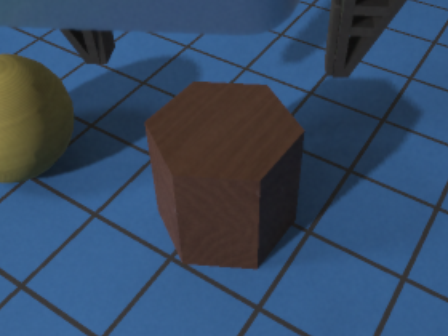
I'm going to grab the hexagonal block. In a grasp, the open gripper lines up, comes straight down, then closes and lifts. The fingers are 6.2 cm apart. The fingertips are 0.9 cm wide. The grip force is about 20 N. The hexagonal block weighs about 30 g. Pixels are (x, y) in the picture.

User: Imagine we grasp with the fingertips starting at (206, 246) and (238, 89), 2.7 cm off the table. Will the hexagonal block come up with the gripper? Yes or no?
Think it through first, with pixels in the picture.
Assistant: Way in: clear.
The fingers overlap it by 1.1 cm from their tips.
Width at the pads: 3.8 cm
Once gripped, the pads press on it head-on.
Weight: about 30 g
Center of mass: (225, 174), 0.1 cm horizontally from the middle of where it's gripped
The pads can hold that.
Answer: Yes
